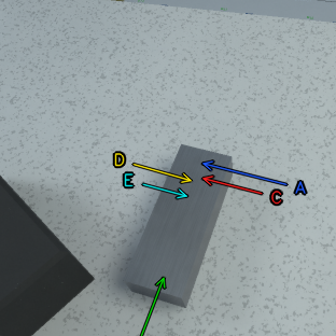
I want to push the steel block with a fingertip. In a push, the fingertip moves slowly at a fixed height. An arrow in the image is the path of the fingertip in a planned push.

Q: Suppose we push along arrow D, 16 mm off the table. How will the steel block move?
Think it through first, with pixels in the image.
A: The push goes from (133, 164) to (190, 180).
In the image, it goes mostly right.
The center of mass is at (183, 221).
The push's line passes above the center of mass.
Pushing right, above the center of mass, turns it clockwise.
Answer: It slides, and turns clockwise by about 20° (seen from above).
